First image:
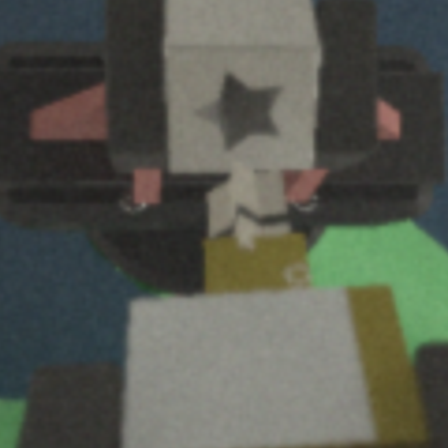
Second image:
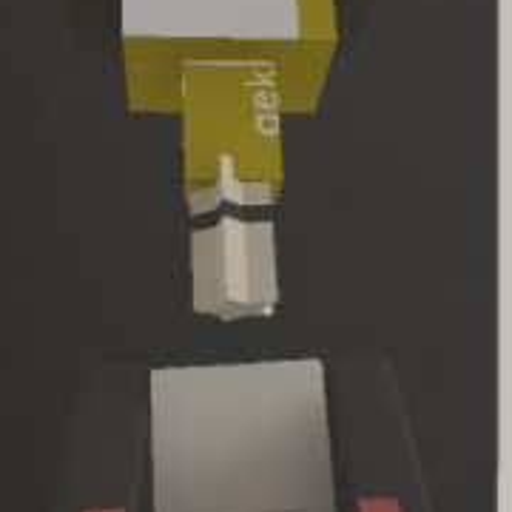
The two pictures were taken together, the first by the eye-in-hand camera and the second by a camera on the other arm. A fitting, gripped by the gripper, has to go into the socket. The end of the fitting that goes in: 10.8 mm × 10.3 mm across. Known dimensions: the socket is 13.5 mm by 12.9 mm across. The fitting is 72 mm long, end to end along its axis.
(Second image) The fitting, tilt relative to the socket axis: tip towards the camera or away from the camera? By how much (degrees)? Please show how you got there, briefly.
Tip at (238, 310)
30 mm back along its center line: (228, 104)
If it were straight, that would be at (225, 100)
The difference has a component of 4.1 px away from the camera
At about 3.52 px/mm, that's 4.1 / 3.52 = 1.2 mm
Its rear end leans asin(1.2 / 30) = 2° that way, so its tip points towards the camera
Answer: Towards, 2°
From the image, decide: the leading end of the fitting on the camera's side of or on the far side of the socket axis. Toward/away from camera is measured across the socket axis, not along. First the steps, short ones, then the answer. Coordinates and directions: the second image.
The second image: tip at (238, 310), socket at (234, 377)
The first image: tip at (248, 190), socket at (242, 112)
Let g be the gap along the axis, d the offset away from the second image's camera, and s the offset to the right in the second image
s ≈ 1.0 mm
In the second image it looks 8.4 mm out along the axis: 0.99 g - 0.16 d = 8.4
In the first image it looks 10.8 mm out along the axis: 0.52 g - 0.85 d + 0.09 s = 10.8
Solving: g = 7.2 mm, d = -8.2 mm
Answer: Camera's side
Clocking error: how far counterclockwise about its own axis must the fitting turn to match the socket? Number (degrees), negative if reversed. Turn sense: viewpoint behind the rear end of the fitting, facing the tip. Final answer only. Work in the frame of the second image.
-3
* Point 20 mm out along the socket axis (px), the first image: (247, 196)
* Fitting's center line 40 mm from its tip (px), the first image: (267, 392)
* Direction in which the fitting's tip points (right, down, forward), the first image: [-0.10, -0.58, 0.81]
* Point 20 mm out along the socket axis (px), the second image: (226, 237)
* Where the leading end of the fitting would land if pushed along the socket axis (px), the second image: (242, 366)
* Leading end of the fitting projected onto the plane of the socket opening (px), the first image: (246, 161)
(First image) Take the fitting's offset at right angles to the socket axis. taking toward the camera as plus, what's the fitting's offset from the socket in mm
-8.2 mm
